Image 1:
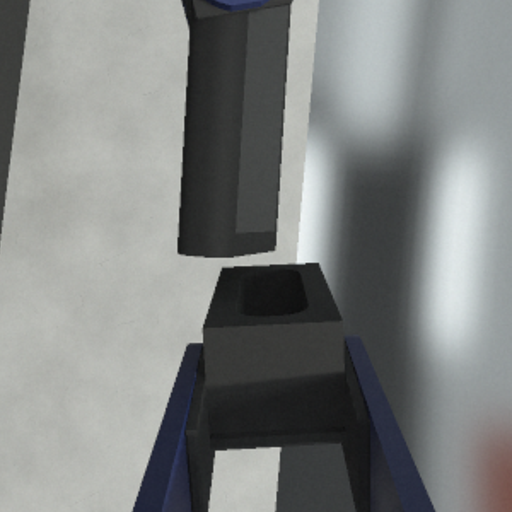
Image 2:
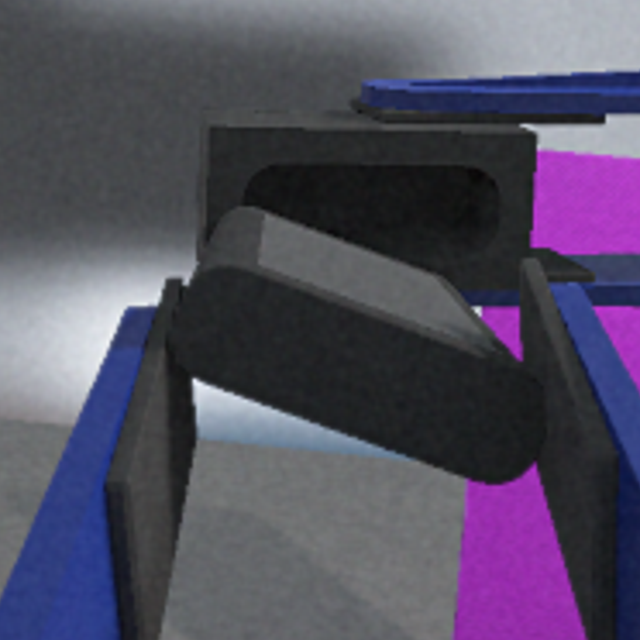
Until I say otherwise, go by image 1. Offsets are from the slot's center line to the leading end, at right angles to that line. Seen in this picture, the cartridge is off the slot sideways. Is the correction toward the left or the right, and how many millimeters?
Toward the right, 9 mm
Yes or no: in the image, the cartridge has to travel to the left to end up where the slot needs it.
No
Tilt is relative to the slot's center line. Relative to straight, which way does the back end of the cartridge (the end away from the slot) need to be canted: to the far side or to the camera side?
Camera side
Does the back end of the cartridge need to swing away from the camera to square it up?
No
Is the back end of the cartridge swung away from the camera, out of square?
Yes
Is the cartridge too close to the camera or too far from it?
Too far
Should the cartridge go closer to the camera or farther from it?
Closer
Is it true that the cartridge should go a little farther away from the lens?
No
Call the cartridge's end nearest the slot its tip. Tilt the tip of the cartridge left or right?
Right
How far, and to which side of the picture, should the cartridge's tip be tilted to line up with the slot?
6° to the right
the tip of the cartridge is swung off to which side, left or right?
left
